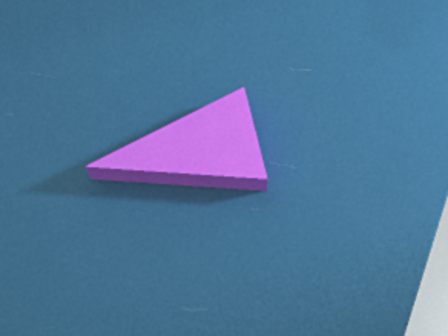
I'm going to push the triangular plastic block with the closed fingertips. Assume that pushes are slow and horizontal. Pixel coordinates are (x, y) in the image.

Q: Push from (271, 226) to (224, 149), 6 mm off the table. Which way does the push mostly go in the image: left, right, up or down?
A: up

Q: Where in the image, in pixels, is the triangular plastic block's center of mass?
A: (200, 149)

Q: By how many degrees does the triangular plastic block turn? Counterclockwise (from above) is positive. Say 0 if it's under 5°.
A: 32
